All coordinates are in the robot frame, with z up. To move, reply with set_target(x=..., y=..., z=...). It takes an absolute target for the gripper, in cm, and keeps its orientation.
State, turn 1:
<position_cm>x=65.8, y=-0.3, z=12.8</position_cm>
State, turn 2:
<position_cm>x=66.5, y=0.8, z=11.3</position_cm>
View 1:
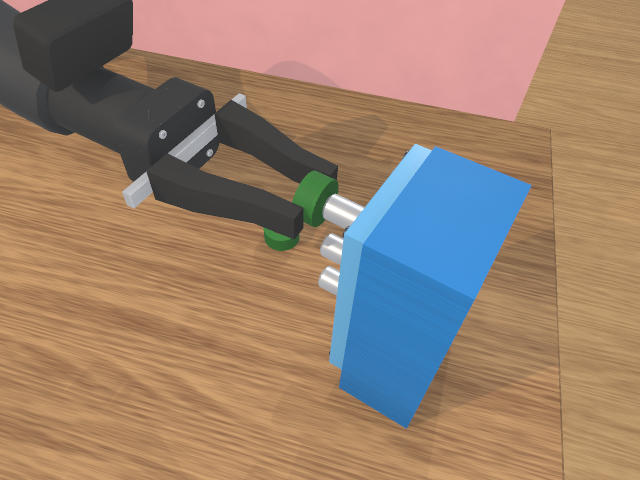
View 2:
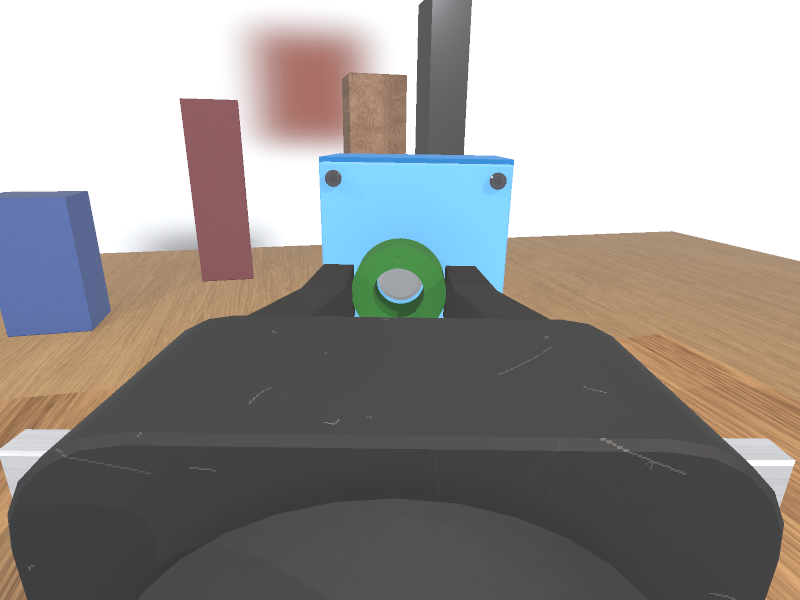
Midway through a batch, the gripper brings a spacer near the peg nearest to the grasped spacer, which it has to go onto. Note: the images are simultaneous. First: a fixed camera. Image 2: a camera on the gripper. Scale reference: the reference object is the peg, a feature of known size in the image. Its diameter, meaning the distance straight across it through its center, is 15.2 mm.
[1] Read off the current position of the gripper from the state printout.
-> x=66.5, y=0.8, z=11.3
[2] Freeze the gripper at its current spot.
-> set_target(x=66.5, y=0.8, z=11.3)
